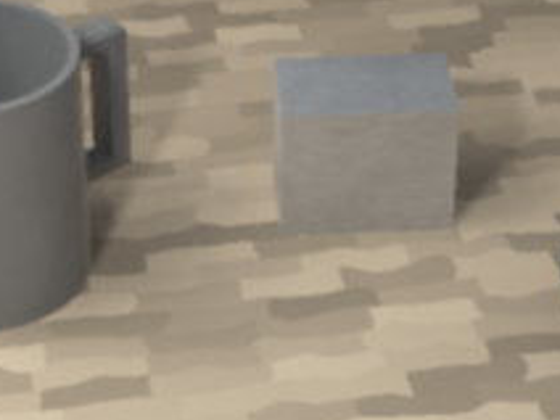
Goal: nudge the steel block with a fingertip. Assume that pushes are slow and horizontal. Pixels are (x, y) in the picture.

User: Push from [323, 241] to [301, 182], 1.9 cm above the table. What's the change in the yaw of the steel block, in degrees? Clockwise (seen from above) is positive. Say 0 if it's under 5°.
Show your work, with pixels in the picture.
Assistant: In the picture, it goes mostly up.
The center of mass is at [363, 143]. Projected to the push's height, it's at [362, 162].
The push's line passes left of the center of mass.
Pushing up, left of the center of mass, turns it clockwise.
Answer: 33
